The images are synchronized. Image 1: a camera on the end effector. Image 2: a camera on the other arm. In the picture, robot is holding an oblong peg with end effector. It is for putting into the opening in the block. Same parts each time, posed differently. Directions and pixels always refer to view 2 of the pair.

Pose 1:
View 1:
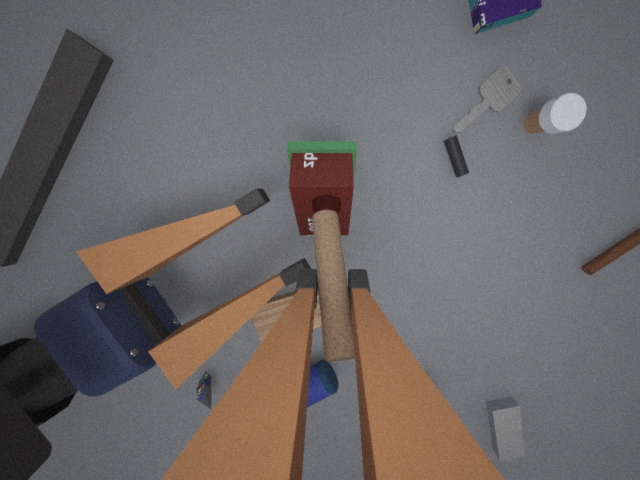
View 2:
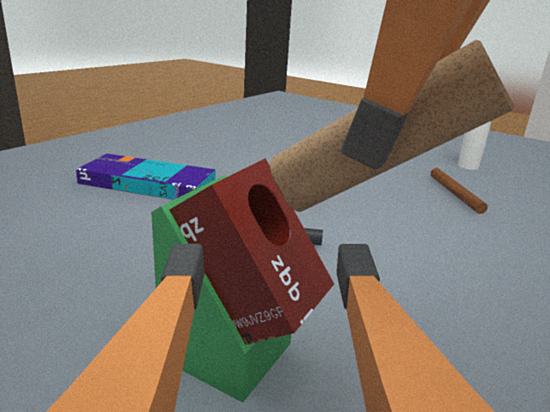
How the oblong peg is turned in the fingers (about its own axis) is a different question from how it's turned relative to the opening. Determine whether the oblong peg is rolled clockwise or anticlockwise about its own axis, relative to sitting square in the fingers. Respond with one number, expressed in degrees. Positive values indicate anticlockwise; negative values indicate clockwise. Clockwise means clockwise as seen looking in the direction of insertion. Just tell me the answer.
0

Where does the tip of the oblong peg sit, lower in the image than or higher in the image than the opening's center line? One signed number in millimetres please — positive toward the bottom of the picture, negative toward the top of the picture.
-7.0

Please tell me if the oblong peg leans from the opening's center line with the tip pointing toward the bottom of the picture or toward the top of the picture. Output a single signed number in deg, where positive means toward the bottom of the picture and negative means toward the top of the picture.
1

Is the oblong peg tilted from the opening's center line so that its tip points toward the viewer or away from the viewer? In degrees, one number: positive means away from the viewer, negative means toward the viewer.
-6
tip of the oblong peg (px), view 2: [286, 185]
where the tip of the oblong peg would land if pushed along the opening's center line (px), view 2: [260, 198]
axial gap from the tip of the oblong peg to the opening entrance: 12.7 mm

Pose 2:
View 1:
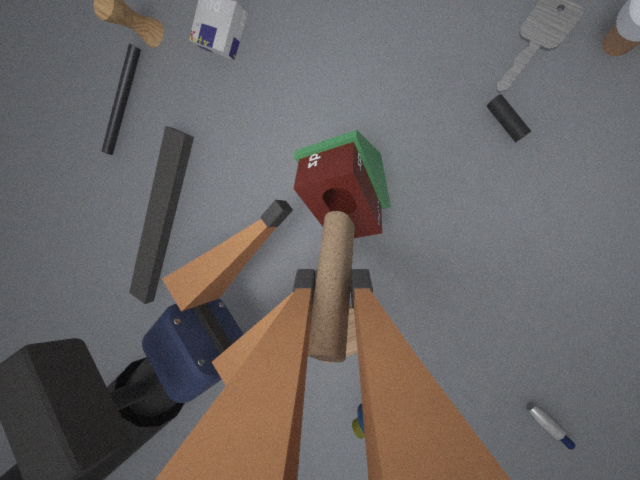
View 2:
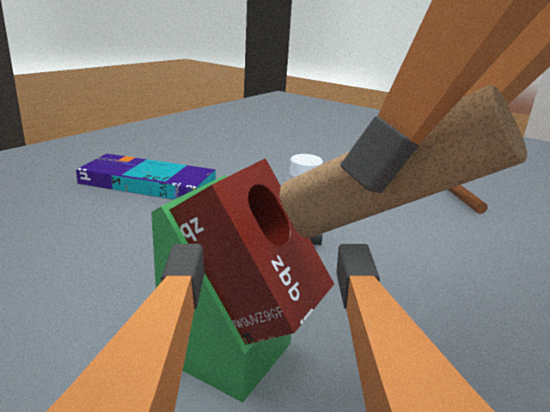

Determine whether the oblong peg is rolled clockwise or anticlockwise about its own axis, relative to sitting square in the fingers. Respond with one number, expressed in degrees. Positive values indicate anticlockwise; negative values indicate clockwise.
23

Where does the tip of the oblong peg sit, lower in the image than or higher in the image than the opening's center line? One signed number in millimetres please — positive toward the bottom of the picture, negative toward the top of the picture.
2.5

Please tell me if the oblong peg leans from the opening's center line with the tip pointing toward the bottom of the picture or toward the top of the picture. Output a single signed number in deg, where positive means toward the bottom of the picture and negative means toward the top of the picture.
-2

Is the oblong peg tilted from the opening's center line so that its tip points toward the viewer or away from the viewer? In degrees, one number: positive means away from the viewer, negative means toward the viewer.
2
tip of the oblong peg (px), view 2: [296, 210]
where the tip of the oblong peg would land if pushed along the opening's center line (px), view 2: [272, 220]
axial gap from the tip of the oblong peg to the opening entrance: 11.5 mm

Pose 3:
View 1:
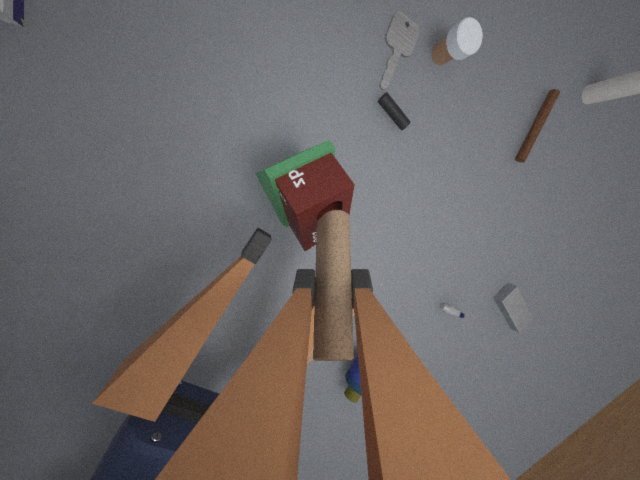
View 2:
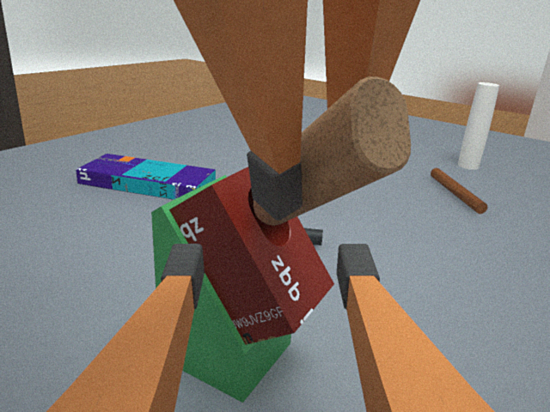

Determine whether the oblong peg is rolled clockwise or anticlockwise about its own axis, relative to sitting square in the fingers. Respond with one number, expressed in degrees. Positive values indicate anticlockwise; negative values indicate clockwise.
-32

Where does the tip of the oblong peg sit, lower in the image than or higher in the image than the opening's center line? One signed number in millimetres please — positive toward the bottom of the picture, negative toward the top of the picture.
-5.9

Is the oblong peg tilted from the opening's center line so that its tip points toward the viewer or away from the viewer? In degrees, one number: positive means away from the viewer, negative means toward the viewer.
31
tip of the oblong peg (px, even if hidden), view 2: [271, 195]
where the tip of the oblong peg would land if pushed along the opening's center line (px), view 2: [259, 201]
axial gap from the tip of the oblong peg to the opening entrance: 5.9 mm

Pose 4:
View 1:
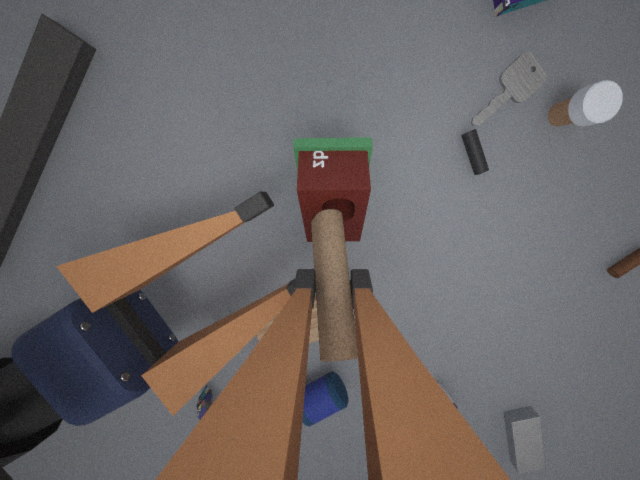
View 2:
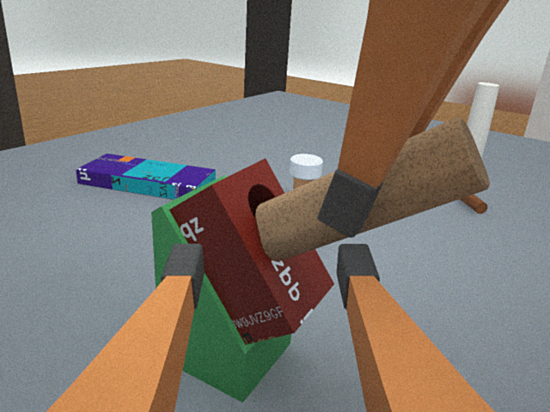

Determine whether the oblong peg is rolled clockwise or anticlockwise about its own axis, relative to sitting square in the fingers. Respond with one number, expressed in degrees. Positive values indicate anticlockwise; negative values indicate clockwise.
-24

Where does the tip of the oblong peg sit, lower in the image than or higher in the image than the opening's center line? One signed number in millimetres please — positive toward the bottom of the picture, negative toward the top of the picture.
5.8

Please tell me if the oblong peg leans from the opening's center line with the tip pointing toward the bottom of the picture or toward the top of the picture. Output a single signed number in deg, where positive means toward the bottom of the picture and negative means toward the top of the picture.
-2

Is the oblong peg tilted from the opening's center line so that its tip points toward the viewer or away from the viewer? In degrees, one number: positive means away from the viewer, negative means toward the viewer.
-5
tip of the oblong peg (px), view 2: [269, 232]
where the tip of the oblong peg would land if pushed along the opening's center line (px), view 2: [267, 233]
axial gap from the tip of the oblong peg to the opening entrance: 0.7 mm

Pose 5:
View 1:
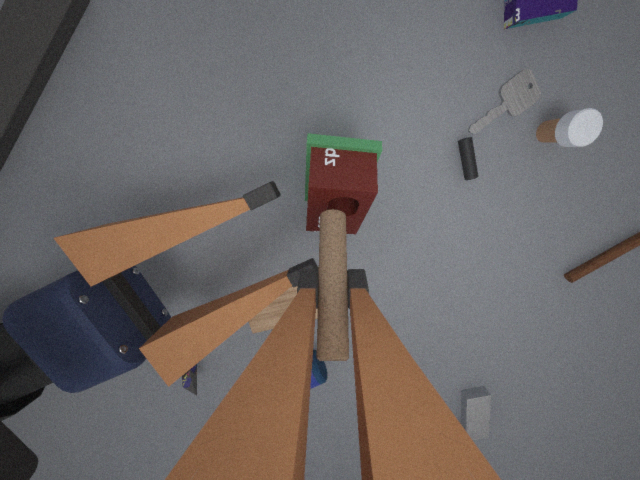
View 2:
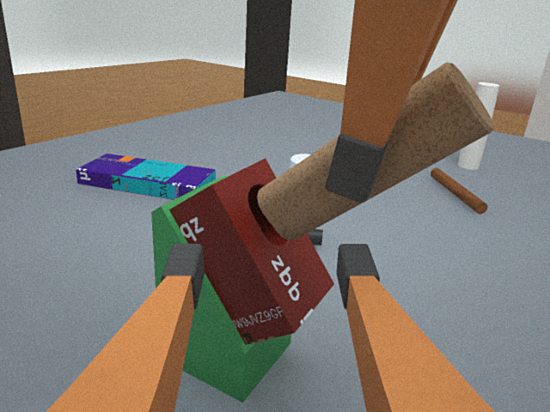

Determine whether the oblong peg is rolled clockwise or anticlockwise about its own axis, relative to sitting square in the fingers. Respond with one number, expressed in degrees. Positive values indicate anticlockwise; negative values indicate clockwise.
0

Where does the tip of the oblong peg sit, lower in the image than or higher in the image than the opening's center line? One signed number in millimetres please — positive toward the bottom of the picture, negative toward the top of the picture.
1.0

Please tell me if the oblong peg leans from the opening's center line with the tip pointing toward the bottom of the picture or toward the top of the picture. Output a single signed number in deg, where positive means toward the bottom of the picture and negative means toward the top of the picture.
5
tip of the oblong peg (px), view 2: [277, 214]
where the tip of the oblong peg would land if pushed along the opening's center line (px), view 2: [263, 221]
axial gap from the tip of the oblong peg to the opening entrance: 6.8 mm

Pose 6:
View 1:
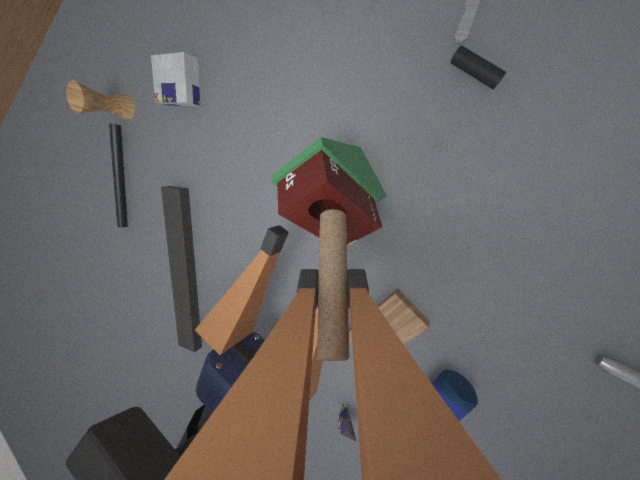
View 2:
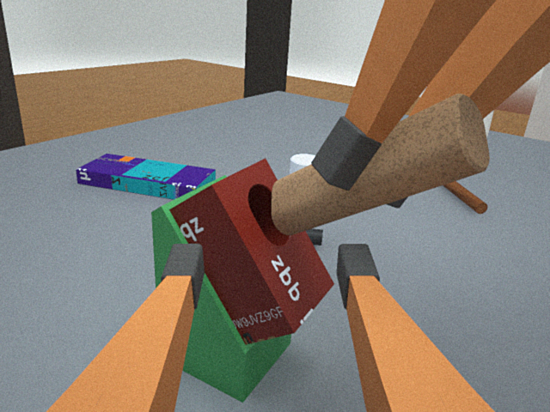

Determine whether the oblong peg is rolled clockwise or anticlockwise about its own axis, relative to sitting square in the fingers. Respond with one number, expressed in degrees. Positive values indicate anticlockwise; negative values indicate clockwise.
-2

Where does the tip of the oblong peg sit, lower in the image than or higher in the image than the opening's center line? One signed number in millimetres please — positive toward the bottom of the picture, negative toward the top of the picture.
-0.1

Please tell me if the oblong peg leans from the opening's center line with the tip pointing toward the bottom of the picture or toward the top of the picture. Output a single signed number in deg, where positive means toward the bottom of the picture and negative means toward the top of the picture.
-2

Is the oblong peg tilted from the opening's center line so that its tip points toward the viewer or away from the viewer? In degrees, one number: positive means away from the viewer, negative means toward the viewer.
10
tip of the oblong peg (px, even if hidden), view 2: [285, 207]
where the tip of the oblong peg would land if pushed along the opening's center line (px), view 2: [273, 212]
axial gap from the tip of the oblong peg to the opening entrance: 5.7 mm
